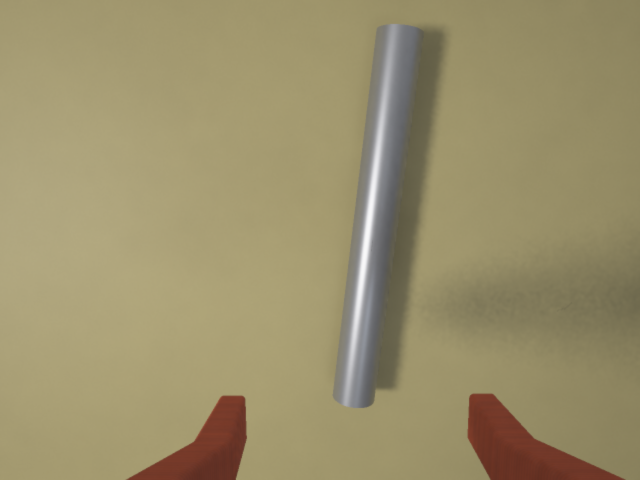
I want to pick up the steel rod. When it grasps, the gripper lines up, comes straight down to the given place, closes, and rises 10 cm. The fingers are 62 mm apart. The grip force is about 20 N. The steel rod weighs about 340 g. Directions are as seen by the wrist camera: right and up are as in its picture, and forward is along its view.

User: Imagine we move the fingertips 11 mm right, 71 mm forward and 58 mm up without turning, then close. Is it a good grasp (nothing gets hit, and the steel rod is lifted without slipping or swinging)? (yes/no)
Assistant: yes

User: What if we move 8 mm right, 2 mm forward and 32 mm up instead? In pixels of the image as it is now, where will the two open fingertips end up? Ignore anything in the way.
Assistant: [274, 304] and [493, 303]

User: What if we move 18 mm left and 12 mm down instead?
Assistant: [181, 461] and [403, 460]

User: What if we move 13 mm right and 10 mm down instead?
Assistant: [291, 453] and [513, 451]

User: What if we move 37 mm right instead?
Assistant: [377, 419] and [600, 417]

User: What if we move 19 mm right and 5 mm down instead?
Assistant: [314, 438] and [536, 436]

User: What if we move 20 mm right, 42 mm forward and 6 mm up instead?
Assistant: [319, 360] and [488, 359]

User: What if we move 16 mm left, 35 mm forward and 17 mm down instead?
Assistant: [215, 430] and [391, 429]
